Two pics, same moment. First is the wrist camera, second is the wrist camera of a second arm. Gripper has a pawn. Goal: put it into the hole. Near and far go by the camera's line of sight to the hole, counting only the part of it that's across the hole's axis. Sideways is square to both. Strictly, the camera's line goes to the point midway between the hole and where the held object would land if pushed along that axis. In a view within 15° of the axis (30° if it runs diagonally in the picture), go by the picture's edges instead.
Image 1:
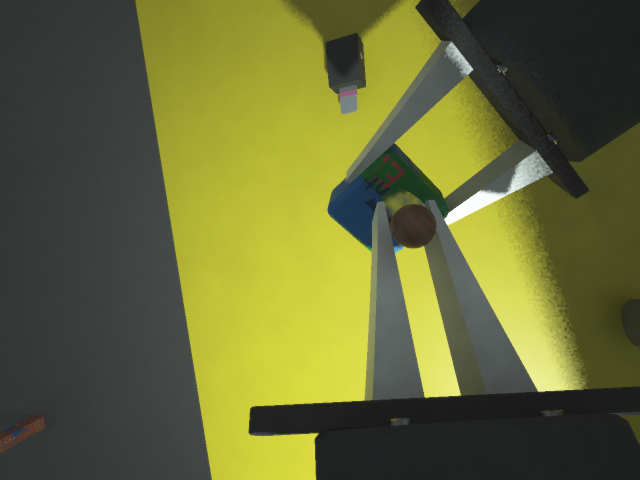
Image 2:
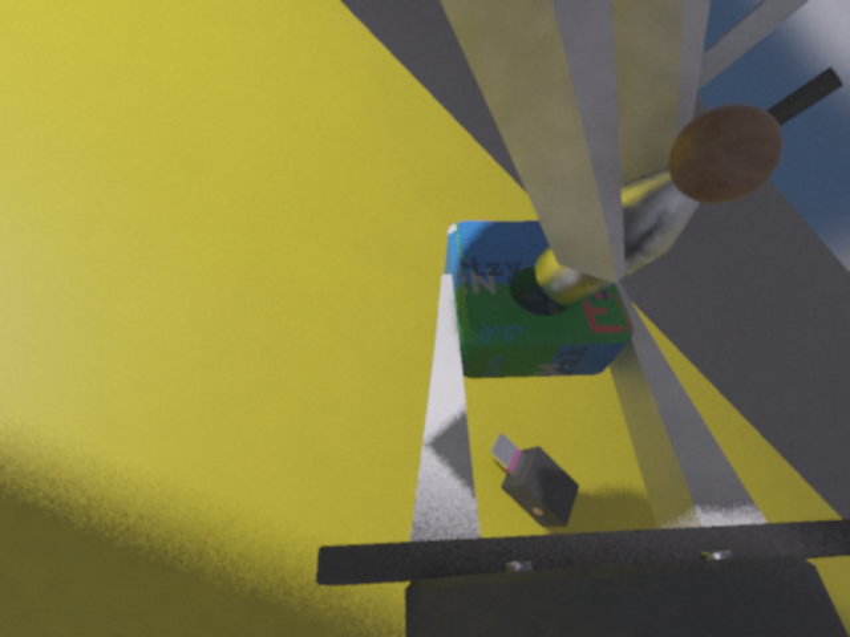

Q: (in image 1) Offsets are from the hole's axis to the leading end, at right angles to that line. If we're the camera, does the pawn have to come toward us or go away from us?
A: away from us
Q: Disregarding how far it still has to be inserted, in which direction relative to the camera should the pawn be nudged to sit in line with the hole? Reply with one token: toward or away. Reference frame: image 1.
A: away
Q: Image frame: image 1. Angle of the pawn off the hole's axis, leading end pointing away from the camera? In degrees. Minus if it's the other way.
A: +19
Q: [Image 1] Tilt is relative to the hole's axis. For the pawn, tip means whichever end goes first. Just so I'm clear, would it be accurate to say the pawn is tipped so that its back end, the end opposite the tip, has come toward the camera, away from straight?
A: Yes
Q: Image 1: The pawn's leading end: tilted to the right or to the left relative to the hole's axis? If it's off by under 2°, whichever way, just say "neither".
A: Left
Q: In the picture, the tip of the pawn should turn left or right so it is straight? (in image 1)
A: right
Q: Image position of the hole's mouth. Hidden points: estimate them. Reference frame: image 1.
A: (397, 205)
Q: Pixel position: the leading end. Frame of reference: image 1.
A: (397, 206)
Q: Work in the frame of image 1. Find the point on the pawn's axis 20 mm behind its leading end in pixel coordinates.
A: (403, 213)
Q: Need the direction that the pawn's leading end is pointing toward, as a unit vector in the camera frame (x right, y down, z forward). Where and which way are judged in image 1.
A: [0.11, -0.25, 0.96]
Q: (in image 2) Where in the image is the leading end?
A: (563, 276)
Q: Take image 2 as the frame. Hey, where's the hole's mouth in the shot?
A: (540, 290)
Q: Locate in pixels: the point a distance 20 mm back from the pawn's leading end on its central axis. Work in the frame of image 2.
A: (620, 233)
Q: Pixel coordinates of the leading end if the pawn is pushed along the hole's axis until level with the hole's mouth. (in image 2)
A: (554, 296)
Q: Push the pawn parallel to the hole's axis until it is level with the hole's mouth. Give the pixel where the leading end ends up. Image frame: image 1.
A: (396, 198)
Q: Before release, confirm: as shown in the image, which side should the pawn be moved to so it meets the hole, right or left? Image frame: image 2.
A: Left
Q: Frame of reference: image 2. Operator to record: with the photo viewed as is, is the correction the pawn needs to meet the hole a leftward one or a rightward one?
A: Leftward
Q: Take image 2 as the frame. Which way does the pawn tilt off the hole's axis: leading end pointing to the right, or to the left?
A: Left
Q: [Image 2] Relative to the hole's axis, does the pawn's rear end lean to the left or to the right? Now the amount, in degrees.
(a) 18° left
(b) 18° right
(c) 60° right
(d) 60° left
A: b
